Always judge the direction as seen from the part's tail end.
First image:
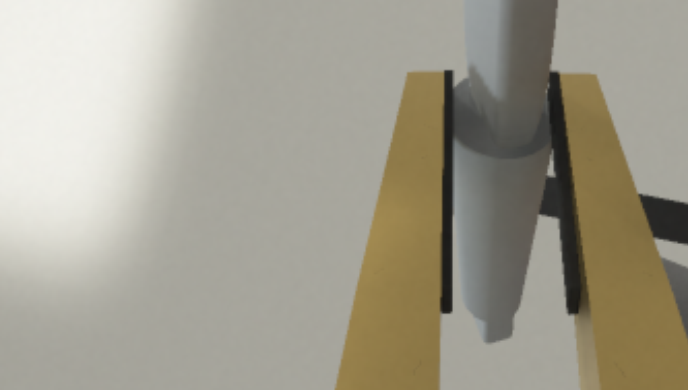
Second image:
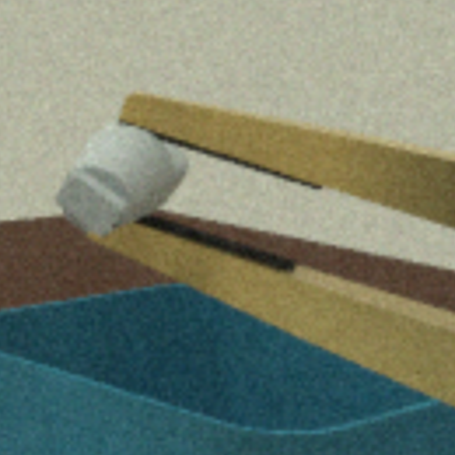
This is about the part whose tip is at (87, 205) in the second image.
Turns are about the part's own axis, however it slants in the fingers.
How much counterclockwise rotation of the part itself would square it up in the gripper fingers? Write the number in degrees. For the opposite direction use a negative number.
-18
